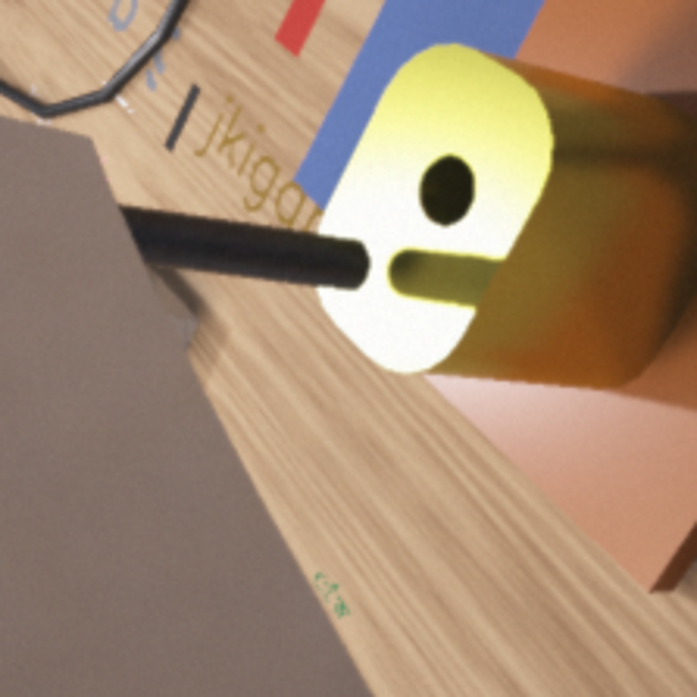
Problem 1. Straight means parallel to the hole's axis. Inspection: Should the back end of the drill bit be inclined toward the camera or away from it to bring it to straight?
The back end should be inclined 13° toward the camera.
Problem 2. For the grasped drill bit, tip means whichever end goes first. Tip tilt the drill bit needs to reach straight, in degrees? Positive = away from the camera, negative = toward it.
+13°
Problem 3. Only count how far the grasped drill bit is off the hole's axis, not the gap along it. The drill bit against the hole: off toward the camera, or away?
away
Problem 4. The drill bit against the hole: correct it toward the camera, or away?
toward the camera
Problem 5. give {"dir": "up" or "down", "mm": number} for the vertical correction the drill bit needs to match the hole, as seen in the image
{"dir": "up", "mm": 9.2}
